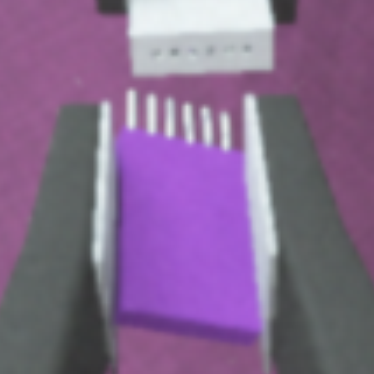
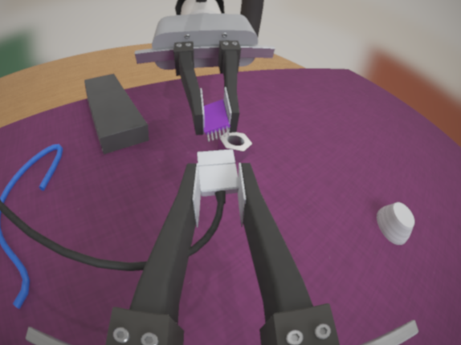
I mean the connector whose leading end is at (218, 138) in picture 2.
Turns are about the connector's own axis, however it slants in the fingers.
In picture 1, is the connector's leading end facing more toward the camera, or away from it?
away

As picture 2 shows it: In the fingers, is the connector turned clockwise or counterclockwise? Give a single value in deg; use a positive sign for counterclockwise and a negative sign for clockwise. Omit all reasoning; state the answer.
+21.5

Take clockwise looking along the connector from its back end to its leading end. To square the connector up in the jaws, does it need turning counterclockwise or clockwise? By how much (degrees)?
counterclockwise, 21.5 deg
